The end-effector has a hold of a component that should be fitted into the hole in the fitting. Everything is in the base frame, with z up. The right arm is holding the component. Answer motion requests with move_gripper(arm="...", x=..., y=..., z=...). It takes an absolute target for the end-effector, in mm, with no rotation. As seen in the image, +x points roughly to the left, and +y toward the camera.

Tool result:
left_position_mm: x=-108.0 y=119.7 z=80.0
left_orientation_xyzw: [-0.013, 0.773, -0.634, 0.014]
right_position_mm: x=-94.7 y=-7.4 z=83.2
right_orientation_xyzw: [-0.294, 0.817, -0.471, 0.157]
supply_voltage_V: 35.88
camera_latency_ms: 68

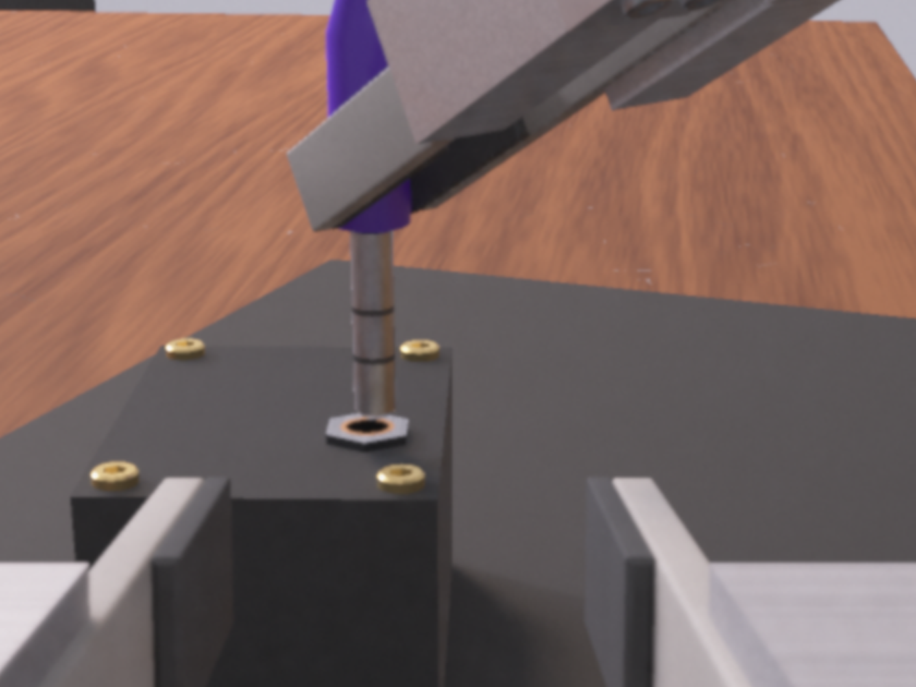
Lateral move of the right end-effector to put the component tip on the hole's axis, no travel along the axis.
move_gripper(arm="right", x=-93.1, y=-11.9, z=83.2)
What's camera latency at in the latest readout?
68 ms
